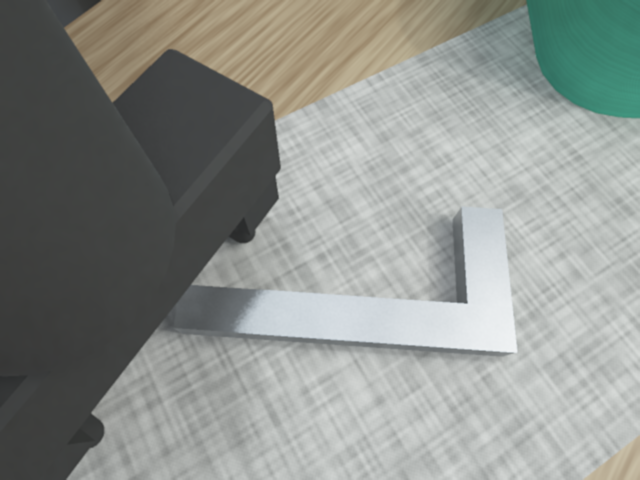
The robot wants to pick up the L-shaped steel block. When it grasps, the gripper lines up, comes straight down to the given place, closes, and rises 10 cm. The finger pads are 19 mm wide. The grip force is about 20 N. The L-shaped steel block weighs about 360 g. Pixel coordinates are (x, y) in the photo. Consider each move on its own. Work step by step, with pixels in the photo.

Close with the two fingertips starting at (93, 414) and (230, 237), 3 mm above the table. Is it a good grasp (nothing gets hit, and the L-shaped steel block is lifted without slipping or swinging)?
Way in: clear.
The fingers overlap it by 11 mm from their tips.
They only catch its edge, so the first finger pushes it aside.
Answer: No

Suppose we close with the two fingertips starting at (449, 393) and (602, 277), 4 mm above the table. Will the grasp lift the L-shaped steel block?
Way in: clear.
The fingers overlap it by 9 mm from their tips.
They only catch its edge, so the first finger pushes it aside.
Answer: No

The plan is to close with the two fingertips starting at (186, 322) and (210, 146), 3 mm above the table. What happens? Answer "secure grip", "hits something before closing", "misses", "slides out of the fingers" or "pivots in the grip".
Way in: a finger hits the L-shaped steel block at (199, 330).
Answer: hits something before closing

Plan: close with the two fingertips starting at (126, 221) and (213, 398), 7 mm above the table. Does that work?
Way in: clear.
The fingers overlap it by 7 mm from their tips.
They only catch its edge, so the first finger pushes it aside.
Answer: No
